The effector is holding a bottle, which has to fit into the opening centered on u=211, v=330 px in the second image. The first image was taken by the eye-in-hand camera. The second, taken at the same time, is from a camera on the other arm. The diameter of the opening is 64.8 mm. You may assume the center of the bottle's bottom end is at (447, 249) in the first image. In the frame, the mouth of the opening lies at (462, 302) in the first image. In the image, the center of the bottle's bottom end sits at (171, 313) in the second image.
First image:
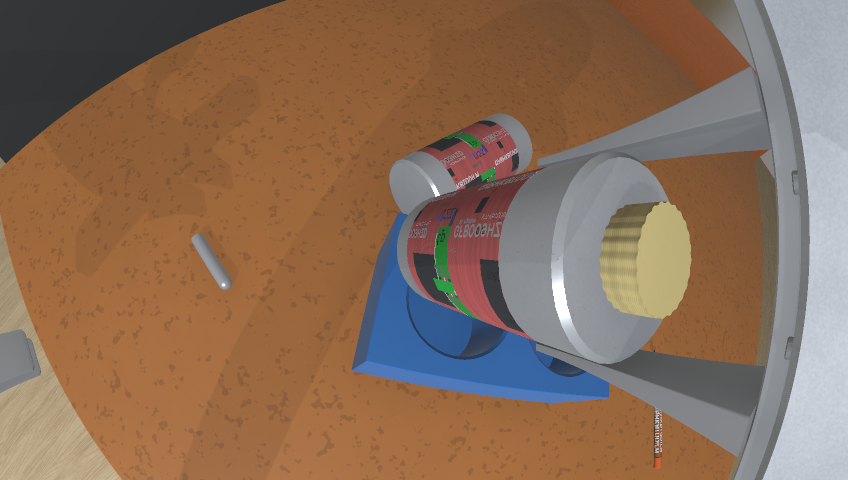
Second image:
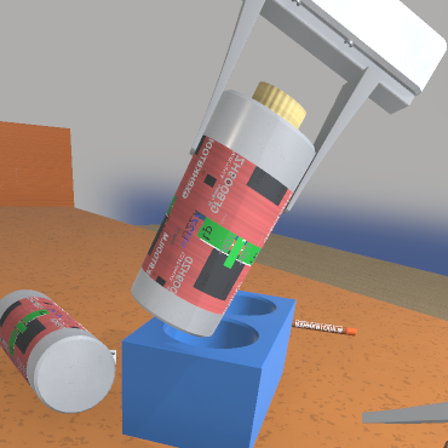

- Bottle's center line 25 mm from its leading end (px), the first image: (468, 250)
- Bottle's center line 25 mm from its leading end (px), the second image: (189, 280)
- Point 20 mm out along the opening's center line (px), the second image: (214, 302)
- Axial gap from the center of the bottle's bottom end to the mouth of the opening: 12.9 mm
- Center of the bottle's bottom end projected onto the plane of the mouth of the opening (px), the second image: (170, 332)
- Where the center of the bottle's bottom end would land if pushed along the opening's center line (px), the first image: (439, 257)
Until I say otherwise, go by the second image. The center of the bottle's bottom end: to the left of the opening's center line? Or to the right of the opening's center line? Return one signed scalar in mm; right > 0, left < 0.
-28.3
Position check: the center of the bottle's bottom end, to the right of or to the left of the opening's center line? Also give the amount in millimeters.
28.3 mm left
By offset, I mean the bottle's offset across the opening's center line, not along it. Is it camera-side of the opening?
Yes.
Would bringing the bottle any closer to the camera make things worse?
Yes
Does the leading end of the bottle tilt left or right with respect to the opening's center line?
Left
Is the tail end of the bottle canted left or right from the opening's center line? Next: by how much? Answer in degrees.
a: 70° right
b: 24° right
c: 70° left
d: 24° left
b
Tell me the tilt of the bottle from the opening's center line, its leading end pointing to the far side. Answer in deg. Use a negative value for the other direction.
-4
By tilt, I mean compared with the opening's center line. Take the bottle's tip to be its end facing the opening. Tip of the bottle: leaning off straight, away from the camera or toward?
Toward
